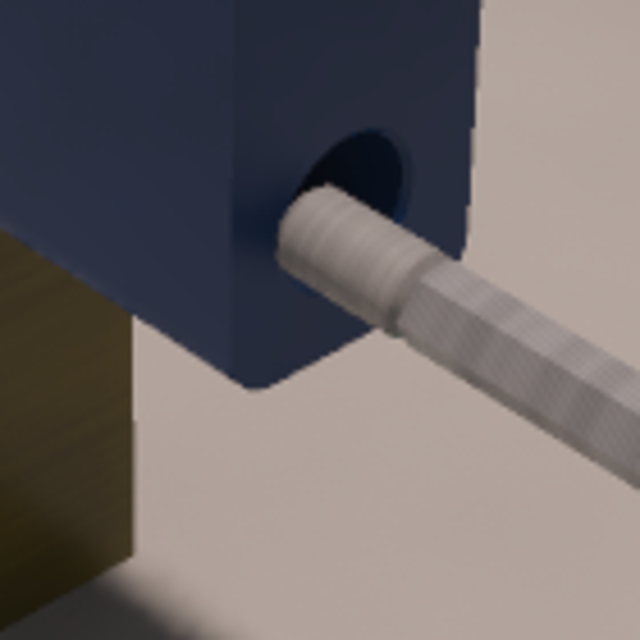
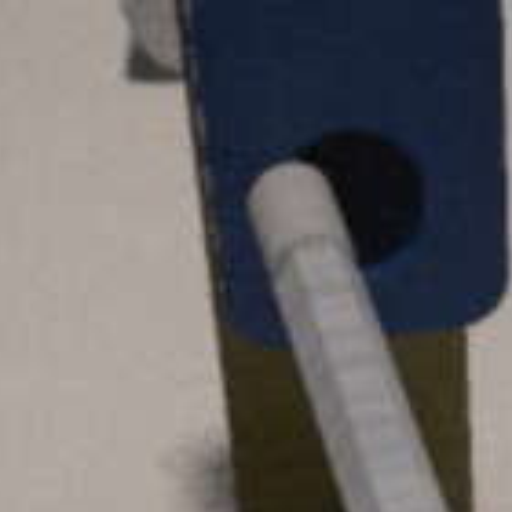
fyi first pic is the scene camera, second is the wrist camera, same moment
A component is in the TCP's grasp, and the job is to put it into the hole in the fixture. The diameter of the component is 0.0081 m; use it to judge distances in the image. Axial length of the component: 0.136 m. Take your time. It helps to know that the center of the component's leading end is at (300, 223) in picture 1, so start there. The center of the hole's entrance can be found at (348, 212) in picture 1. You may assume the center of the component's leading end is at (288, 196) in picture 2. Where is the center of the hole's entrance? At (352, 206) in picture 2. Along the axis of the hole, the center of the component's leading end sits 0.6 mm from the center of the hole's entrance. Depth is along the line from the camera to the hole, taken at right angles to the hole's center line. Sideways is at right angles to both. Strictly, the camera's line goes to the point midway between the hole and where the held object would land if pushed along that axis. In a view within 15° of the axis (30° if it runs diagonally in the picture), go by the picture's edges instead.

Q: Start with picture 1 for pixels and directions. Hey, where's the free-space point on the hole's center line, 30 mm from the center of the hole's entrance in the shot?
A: (618, 371)

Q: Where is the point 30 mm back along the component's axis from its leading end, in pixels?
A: (591, 402)

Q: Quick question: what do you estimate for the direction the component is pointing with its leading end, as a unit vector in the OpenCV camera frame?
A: [-0.70, -0.45, 0.56]

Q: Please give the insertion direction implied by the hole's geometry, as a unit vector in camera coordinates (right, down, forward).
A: [-0.63, -0.40, 0.67]

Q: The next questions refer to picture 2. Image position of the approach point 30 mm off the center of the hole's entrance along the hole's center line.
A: (389, 367)

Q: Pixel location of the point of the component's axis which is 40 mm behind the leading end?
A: (377, 455)

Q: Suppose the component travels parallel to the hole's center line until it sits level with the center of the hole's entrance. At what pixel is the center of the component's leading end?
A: (287, 193)

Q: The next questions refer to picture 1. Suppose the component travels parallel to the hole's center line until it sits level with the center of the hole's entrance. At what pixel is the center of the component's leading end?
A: (295, 220)

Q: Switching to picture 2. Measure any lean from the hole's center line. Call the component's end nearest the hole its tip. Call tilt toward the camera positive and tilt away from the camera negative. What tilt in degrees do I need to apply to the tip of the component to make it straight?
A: -7°

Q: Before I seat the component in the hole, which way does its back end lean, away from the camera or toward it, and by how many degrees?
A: Away from the camera, by 7 degrees.

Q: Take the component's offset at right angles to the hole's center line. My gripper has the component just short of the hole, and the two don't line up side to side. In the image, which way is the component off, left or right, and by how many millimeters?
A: Left, 6 mm

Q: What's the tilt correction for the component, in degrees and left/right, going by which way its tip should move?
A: 5° right

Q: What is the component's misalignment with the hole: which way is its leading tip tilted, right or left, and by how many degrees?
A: Left, 5 degrees

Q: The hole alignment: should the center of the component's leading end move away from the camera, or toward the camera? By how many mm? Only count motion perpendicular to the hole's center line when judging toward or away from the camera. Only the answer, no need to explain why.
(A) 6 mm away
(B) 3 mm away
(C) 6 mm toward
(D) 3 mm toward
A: B

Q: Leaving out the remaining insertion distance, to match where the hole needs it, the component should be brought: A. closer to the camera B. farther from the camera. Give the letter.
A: B
